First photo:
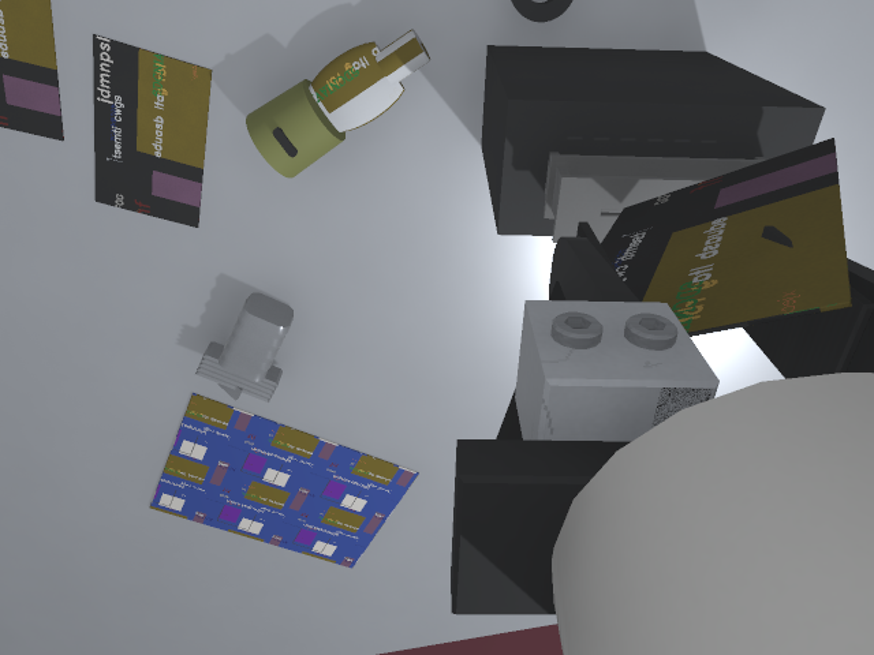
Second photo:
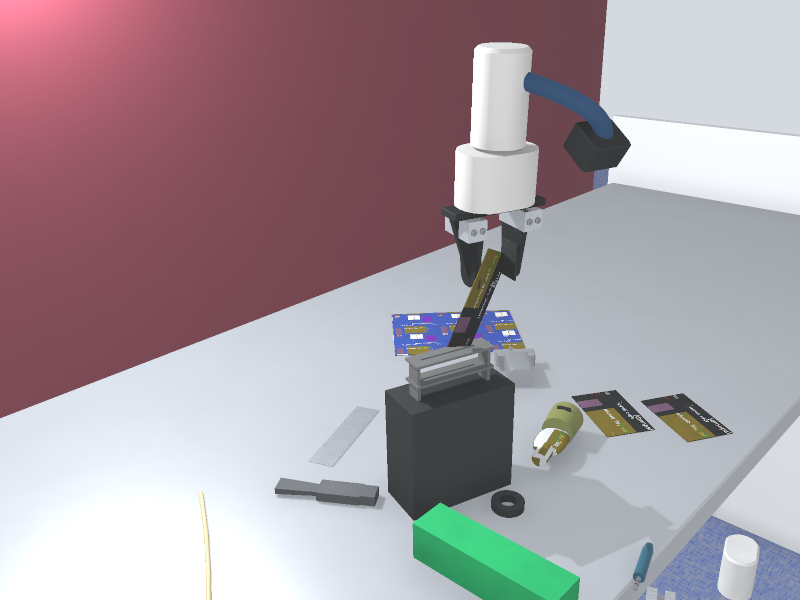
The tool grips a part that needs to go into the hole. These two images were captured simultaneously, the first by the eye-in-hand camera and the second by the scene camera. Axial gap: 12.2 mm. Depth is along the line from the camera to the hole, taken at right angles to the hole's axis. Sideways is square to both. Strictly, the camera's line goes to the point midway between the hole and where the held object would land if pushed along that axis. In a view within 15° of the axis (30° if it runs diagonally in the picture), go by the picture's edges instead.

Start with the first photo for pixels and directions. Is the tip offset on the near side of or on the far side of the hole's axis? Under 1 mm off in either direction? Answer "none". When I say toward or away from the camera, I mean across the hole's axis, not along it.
near side
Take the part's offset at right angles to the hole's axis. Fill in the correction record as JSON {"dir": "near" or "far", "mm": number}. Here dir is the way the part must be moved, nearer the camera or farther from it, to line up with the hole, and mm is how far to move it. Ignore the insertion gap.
{"dir": "far", "mm": 10.6}
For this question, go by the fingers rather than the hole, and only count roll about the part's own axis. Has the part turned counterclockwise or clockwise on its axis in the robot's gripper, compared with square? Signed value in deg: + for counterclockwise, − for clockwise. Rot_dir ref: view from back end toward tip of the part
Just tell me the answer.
32
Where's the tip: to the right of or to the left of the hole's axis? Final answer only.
right
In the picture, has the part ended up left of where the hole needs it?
No
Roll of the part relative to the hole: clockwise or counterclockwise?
counterclockwise
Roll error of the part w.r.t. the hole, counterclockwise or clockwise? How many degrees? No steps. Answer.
32° counterclockwise
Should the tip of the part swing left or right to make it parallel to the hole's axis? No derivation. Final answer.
left
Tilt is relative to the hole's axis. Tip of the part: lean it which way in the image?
Left
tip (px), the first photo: [719, 177]
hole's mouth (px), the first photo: [691, 214]
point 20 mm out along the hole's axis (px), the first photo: [716, 243]
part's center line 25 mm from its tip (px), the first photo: [707, 210]
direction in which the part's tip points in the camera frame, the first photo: [0.45, -0.50, 0.74]
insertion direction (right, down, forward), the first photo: [-0.01, -0.55, 0.83]
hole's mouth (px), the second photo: [448, 352]
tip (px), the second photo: [459, 346]
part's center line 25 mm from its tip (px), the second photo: [470, 319]
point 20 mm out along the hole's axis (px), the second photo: [448, 331]
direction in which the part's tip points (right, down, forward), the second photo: [-0.37, 0.92, 0.13]
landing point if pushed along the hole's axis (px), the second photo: [459, 359]
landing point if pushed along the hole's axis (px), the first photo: [703, 162]
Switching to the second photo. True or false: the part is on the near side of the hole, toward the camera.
True
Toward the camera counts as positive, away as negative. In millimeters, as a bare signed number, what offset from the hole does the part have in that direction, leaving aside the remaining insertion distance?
13.0
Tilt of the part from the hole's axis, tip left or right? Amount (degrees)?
22° left
